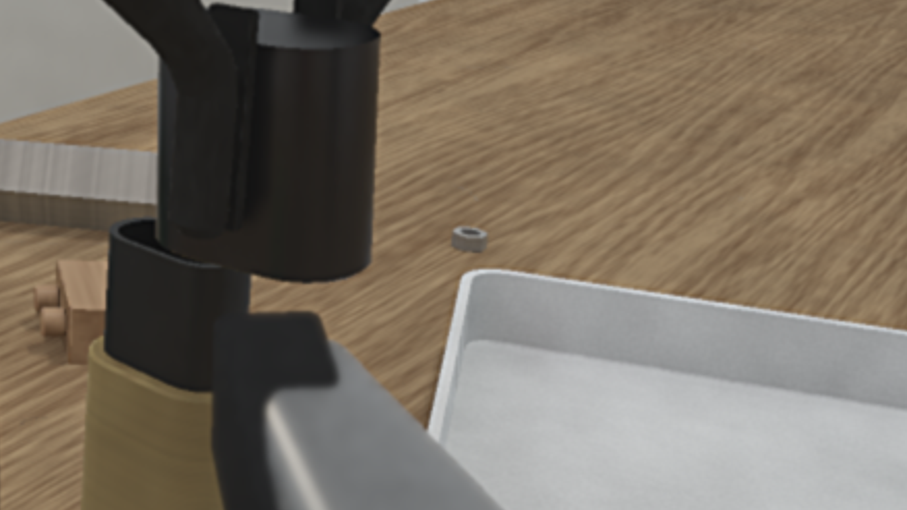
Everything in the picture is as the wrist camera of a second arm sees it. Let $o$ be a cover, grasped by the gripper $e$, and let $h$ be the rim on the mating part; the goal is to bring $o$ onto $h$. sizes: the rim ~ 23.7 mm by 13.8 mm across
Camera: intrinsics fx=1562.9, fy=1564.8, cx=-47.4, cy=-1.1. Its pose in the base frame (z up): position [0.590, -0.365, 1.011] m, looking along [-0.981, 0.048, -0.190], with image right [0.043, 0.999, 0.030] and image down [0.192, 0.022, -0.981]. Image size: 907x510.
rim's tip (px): (179, 241)
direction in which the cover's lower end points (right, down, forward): [0.01, 0.98, 0.20]
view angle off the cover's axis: 70°
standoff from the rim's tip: 10.1 mm
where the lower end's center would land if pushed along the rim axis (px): (256, 320)

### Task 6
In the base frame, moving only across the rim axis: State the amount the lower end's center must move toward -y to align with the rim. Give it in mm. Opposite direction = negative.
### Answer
4.5

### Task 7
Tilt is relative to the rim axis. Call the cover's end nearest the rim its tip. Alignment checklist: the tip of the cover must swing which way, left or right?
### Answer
left

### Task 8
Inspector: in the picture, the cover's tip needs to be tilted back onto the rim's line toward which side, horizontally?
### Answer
Left

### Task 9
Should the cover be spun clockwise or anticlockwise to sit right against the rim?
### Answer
clockwise

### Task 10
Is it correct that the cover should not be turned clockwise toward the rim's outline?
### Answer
No

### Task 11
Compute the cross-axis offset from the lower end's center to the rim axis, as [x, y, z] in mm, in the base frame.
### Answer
[-30.6, -4.5, 0.0]

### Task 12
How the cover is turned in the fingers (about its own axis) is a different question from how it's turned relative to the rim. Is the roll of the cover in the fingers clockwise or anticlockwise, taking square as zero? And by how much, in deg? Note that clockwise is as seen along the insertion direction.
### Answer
0°

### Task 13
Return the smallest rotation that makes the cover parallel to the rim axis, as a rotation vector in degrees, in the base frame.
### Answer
[-3, 0, 0]

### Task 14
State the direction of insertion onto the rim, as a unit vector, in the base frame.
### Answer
[0.00, 0.00, -1.00]

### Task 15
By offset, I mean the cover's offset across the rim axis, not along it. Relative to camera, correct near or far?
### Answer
Far

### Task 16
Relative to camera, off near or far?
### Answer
Near

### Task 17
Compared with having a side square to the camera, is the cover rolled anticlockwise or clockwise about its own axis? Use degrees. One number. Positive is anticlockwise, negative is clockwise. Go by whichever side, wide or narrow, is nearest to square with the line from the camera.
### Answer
-30
